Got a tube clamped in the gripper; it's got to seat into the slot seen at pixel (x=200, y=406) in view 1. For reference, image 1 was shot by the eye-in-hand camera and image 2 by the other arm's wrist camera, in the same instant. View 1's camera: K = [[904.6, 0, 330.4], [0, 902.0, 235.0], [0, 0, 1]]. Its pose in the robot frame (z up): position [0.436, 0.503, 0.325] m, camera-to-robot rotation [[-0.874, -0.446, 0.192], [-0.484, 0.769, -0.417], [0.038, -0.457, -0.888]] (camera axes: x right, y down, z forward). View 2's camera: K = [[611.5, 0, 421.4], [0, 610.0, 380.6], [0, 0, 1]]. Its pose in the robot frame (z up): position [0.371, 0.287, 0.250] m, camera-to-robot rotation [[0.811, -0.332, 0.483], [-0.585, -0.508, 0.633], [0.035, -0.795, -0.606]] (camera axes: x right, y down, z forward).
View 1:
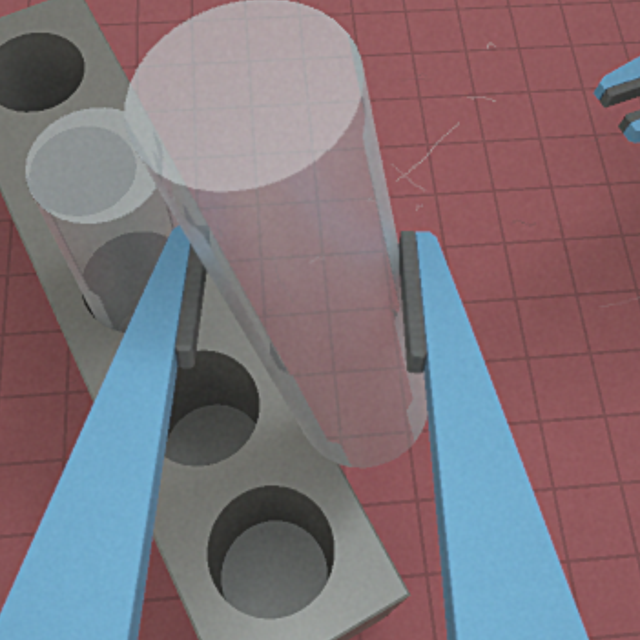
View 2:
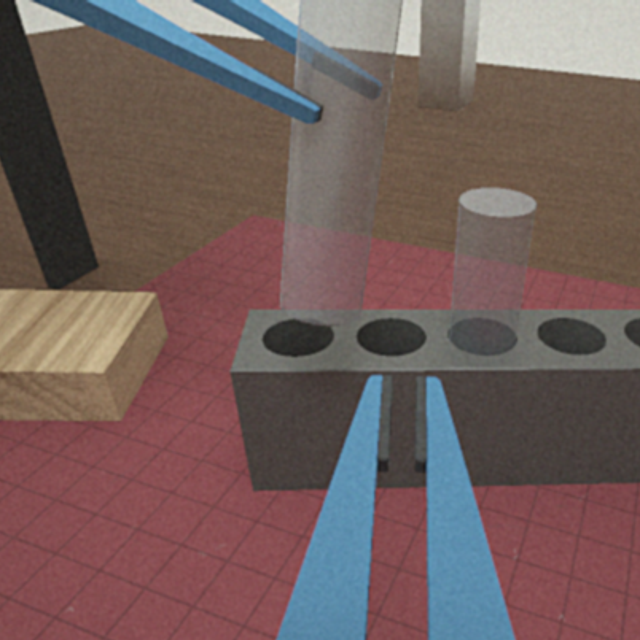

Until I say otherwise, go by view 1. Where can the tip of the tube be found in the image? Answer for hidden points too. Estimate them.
(363, 404)
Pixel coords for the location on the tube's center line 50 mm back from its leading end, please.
(322, 298)
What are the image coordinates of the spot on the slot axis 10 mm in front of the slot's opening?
(196, 393)
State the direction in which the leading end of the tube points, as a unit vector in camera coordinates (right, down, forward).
[0.16, 0.50, 0.85]
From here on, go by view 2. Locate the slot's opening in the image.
(391, 336)
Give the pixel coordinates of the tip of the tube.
(320, 310)
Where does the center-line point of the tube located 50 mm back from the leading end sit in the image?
(336, 156)
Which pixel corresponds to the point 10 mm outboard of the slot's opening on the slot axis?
(391, 315)
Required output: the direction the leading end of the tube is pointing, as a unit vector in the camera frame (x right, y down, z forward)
[-0.17, 0.87, 0.47]
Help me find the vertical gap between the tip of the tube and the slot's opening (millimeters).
29.0 mm
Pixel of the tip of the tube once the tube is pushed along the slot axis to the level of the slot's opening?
(325, 379)
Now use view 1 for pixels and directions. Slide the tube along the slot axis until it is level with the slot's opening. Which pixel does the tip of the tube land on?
(354, 440)
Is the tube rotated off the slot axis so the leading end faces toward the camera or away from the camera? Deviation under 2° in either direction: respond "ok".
toward
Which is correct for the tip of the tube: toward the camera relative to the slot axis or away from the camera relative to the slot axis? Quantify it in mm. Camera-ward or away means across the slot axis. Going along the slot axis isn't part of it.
toward, 10.6 mm
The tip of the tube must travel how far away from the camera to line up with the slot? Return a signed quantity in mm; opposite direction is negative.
10.6
